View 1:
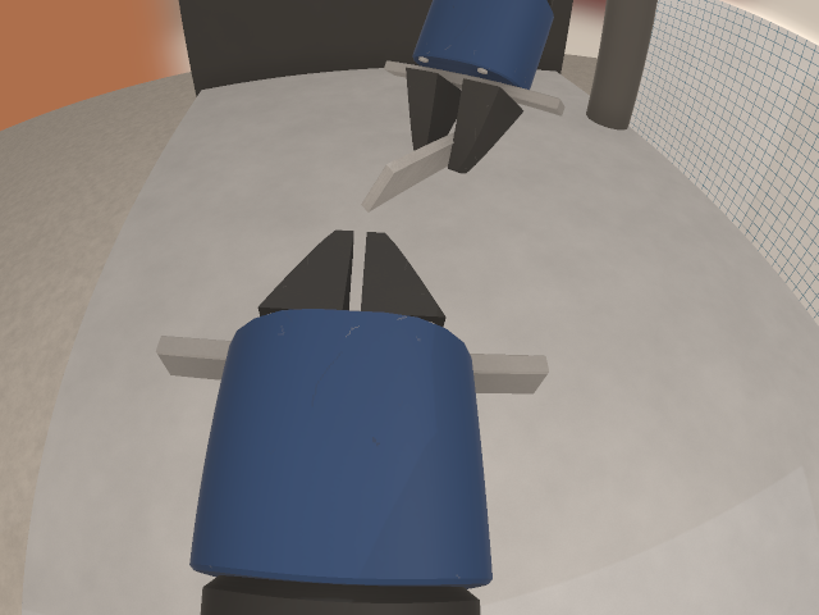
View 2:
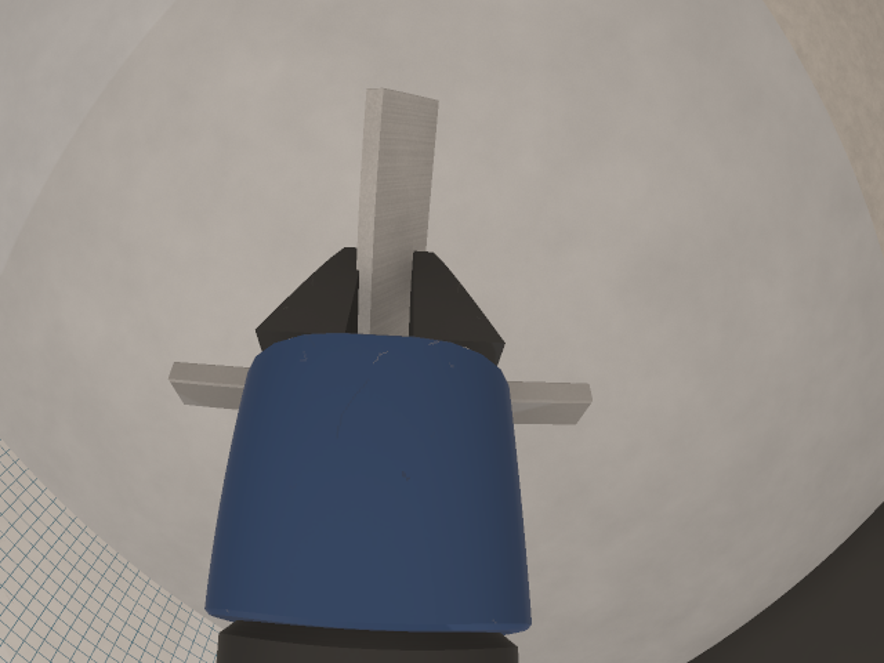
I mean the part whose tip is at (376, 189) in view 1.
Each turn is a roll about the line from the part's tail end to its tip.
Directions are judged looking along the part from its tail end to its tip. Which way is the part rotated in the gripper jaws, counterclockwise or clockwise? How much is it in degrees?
Counterclockwise, 31°
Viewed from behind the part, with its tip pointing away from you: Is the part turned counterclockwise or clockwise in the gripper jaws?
Counterclockwise
